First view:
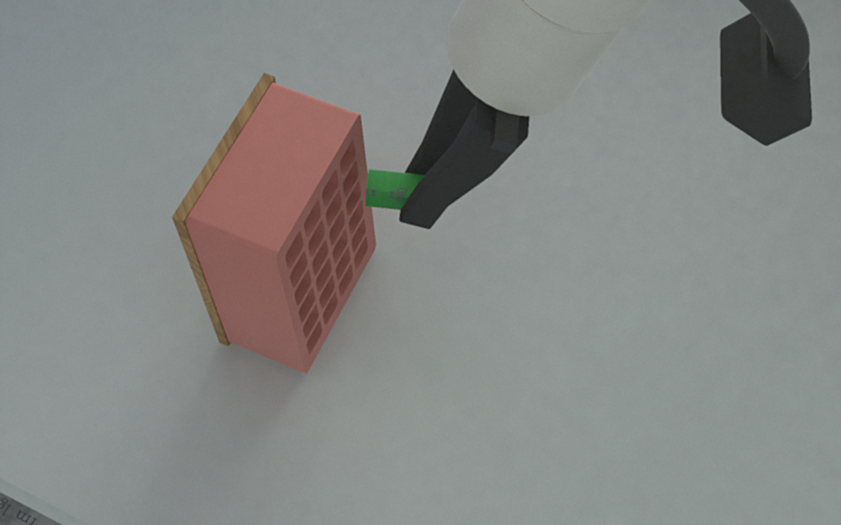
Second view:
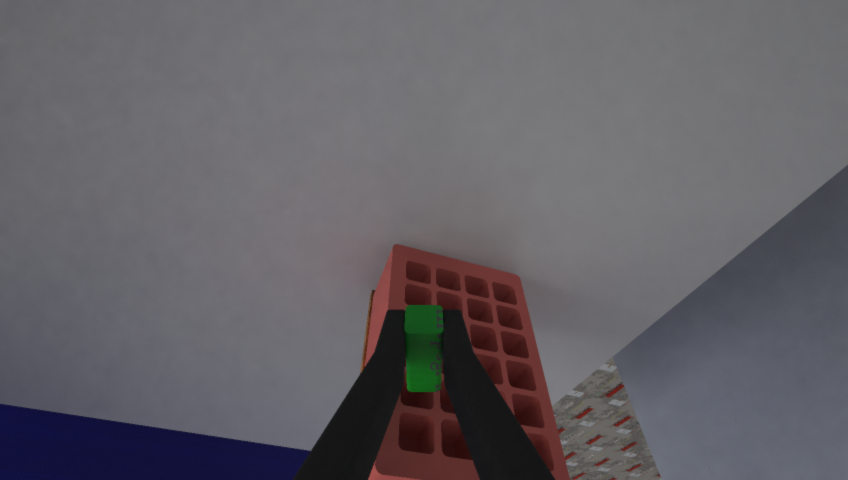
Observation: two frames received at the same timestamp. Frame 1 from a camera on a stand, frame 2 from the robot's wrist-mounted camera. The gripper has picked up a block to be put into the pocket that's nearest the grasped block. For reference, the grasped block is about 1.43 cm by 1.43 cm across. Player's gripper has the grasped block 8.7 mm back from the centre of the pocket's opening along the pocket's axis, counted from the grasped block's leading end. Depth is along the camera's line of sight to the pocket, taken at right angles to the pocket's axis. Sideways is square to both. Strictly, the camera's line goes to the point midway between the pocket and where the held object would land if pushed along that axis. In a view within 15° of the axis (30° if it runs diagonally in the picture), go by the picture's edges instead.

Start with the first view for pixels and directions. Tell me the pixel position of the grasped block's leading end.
(367, 187)
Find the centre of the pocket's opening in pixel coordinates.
(350, 179)
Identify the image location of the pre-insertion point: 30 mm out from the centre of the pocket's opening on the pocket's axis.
(407, 200)
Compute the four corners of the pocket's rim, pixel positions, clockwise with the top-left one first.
(356, 158), (358, 175), (345, 199), (342, 183)
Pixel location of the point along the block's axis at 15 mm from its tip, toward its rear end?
(398, 191)
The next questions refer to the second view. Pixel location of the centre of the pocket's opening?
(417, 390)
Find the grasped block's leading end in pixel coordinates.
(424, 376)
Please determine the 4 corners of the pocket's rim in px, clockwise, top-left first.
(401, 372), (433, 378), (433, 410), (400, 404)
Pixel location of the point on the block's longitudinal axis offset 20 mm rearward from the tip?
(424, 346)
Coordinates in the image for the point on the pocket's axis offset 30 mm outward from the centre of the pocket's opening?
(441, 353)
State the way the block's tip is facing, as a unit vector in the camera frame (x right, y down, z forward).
[0.00, 0.80, 0.60]
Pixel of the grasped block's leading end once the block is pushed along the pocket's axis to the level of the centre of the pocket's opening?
(417, 386)
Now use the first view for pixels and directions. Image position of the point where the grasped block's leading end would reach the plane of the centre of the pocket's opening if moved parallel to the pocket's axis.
(351, 181)
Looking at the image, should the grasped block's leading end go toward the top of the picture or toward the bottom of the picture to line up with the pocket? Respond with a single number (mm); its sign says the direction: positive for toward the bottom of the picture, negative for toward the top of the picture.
-0.9
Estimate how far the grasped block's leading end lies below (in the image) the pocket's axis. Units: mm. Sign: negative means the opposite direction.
0.9
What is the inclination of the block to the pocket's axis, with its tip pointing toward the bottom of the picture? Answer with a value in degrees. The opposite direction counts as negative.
14.7
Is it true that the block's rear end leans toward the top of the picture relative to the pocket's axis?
yes
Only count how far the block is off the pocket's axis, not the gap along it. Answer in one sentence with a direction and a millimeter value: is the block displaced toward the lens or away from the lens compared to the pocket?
It is displaced 1.6 mm away from the lens.
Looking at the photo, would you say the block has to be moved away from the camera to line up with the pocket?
No
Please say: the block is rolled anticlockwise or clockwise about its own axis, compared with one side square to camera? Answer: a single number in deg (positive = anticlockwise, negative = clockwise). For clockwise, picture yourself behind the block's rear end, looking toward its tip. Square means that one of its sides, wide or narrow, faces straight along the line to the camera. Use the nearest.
-31.8
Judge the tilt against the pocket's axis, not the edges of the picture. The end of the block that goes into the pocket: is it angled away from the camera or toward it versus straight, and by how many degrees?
Toward the camera, 13.4°
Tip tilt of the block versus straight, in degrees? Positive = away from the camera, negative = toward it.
-13.4°
